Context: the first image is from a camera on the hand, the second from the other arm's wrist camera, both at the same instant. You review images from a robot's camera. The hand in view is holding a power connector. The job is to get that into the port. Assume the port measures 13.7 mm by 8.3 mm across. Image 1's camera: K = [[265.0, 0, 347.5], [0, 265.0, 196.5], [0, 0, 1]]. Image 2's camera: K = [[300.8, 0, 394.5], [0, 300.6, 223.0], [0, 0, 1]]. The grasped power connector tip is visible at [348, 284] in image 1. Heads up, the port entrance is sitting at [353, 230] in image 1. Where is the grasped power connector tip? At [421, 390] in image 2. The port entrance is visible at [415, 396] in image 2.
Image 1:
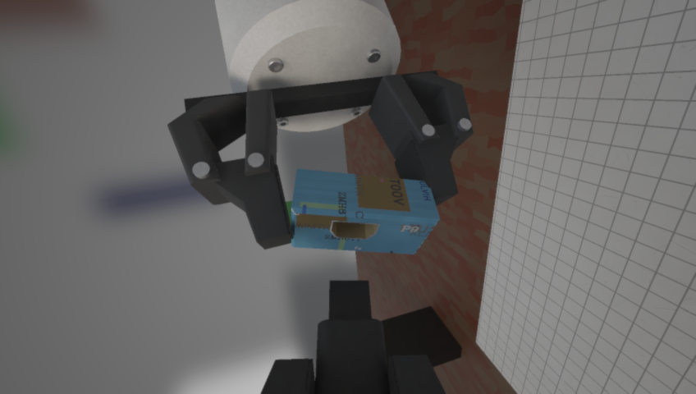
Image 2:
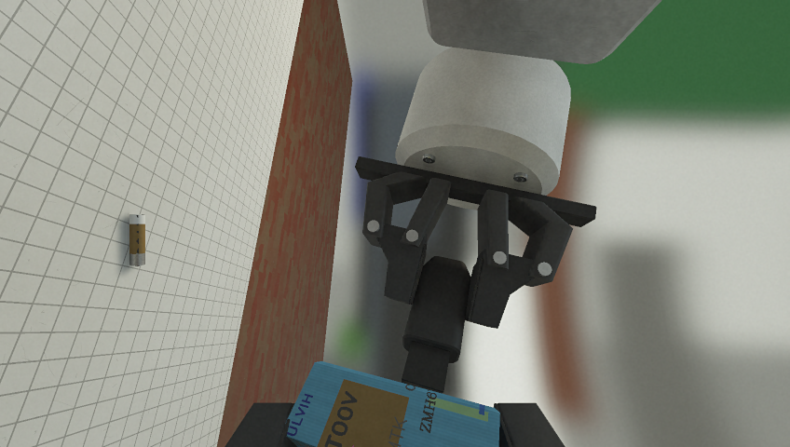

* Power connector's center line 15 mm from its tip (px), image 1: [350, 331]
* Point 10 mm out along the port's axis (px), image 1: [355, 260]
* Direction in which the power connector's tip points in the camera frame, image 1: [-0.03, -0.76, 0.65]
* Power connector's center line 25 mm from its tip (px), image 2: [436, 319]
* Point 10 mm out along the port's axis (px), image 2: [424, 357]
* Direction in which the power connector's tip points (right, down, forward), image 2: [-0.28, 0.67, -0.69]
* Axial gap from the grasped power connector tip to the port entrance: 8.7 mm
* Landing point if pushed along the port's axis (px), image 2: [415, 421]
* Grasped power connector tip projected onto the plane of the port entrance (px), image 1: [347, 261]

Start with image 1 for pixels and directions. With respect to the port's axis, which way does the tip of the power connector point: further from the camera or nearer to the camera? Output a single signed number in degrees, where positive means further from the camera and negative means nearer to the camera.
+1

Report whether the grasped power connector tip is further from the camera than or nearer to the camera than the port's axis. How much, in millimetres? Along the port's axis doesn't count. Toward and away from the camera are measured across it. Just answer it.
20.7 mm further

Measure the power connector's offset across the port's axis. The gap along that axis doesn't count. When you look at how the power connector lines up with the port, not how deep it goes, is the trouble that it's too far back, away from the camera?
Yes

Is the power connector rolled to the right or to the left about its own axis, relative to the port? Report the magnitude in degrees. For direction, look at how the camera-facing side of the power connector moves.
7 degrees left

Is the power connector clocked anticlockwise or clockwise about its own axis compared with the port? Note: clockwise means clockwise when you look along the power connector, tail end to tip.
Anticlockwise

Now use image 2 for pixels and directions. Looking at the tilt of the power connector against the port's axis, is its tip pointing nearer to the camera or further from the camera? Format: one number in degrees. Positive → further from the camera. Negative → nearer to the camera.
+1

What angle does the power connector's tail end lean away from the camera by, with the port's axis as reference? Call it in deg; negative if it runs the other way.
-1
